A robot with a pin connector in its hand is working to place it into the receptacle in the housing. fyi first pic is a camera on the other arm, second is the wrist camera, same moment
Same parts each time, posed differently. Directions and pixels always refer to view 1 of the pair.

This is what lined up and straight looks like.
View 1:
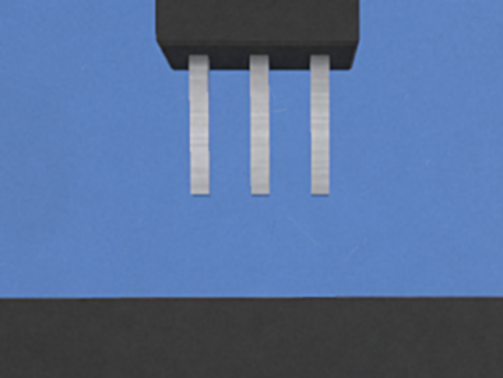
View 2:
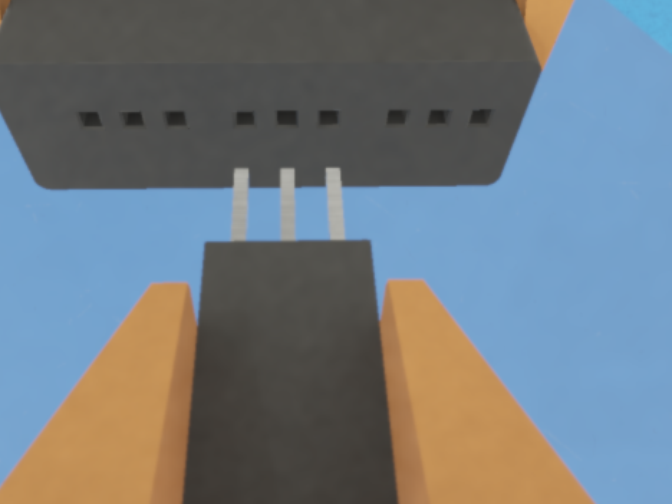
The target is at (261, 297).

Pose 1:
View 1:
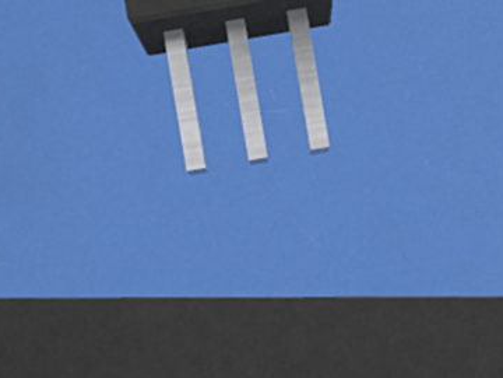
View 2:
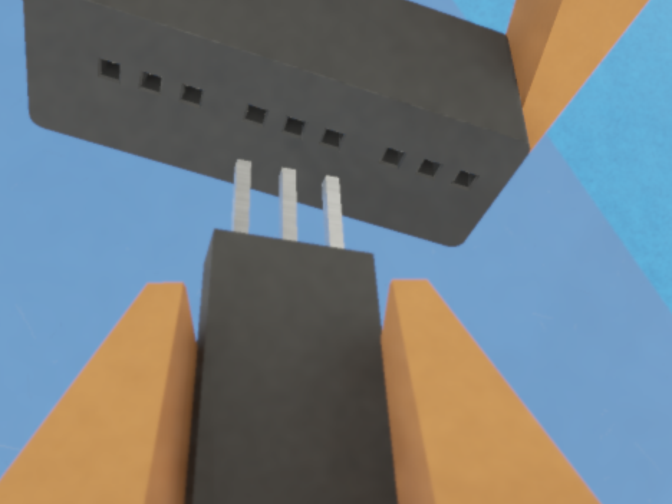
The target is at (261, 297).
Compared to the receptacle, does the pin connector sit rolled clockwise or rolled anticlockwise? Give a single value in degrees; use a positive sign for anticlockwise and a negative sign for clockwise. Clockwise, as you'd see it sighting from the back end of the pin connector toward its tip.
0
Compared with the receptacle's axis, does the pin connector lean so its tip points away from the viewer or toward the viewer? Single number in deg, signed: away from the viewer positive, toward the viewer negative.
-5
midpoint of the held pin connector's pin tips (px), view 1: (258, 161)

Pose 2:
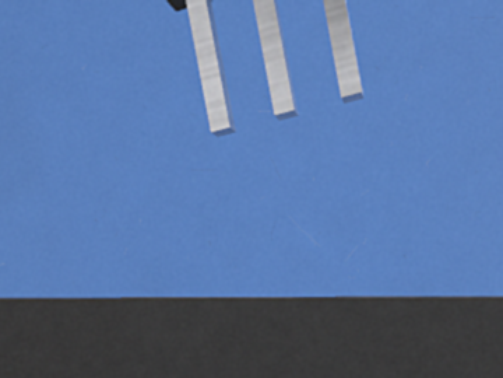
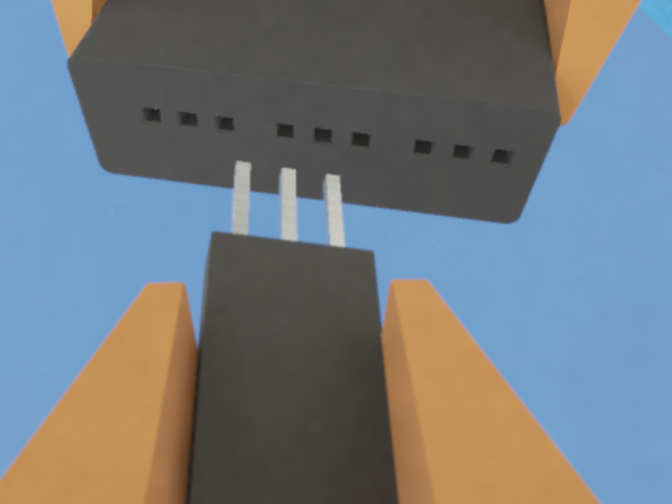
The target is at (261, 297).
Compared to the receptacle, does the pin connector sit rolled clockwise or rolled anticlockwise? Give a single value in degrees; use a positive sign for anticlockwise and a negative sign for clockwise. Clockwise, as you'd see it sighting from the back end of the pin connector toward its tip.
-13
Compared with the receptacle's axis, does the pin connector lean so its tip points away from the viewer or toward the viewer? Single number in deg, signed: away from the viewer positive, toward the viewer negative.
-3
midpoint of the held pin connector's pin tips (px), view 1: (286, 115)

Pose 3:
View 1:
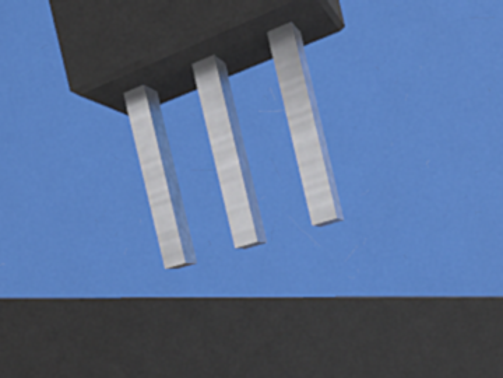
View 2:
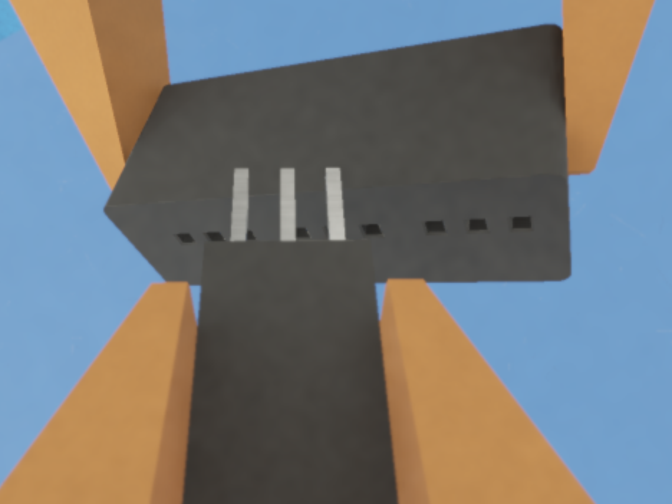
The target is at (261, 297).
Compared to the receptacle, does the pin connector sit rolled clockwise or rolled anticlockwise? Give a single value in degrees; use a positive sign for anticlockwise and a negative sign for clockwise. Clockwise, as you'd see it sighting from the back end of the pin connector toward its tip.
-21
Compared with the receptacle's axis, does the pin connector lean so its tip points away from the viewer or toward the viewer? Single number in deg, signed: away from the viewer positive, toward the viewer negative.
-4
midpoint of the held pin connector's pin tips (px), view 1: (251, 245)

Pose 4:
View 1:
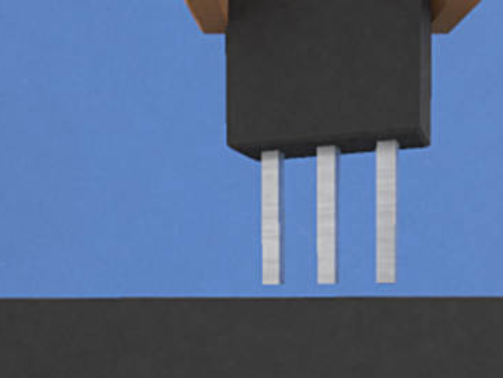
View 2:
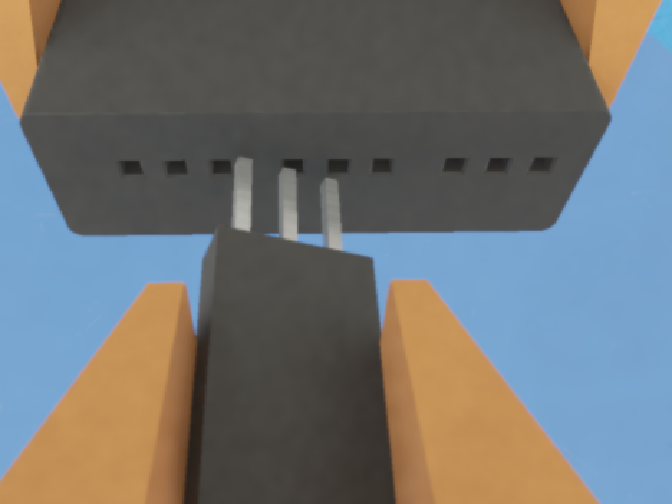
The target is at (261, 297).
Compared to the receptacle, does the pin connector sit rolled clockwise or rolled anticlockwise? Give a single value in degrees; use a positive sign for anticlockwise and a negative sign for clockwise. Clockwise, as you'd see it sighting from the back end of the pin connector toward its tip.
-21
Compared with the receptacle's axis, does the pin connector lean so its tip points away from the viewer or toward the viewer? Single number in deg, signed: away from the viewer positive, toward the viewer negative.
0
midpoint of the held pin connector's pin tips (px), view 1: (328, 283)
